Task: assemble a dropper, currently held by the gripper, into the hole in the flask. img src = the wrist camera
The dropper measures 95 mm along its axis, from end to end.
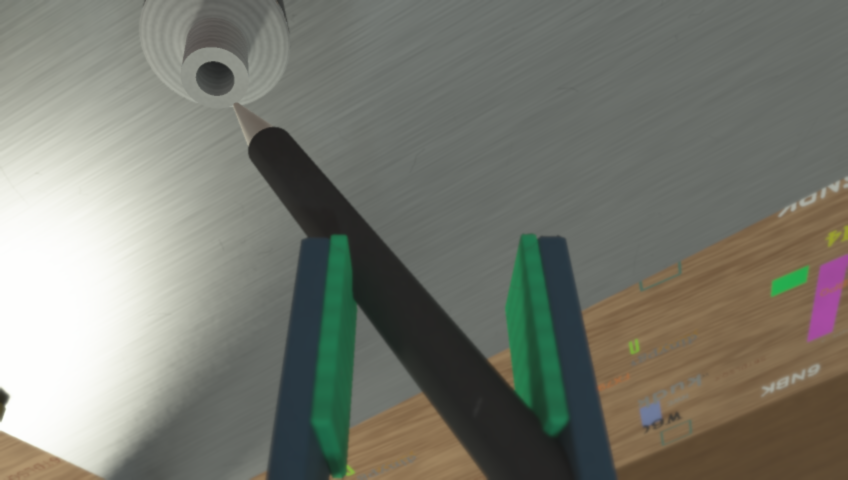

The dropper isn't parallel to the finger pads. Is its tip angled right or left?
left
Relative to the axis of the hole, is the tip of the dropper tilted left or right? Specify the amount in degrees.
19° left
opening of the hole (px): x=215, y=78
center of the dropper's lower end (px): x=236, y=105
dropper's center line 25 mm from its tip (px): x=292, y=174
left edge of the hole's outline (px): x=195, y=76
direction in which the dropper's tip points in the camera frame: [-0.54, -0.56, 0.63]
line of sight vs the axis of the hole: 24°
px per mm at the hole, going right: 5.5
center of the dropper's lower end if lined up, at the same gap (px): x=213, y=106
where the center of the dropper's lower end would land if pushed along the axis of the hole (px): x=236, y=77
